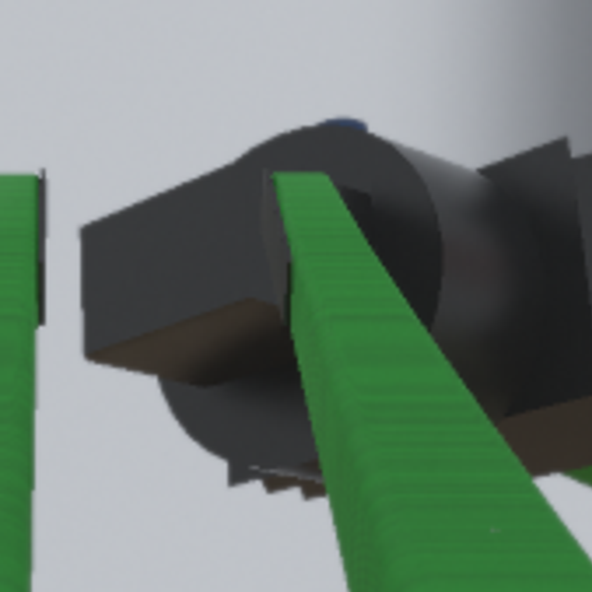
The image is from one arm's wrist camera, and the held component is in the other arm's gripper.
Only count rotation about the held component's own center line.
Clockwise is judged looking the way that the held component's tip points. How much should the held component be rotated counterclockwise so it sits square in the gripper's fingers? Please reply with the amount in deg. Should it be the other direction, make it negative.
12
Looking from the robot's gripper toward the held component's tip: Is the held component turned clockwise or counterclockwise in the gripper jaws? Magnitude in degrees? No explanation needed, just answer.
12 degrees clockwise
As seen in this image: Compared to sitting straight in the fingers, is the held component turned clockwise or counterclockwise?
counterclockwise
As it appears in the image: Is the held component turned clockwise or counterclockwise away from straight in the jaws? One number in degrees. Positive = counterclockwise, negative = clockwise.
12
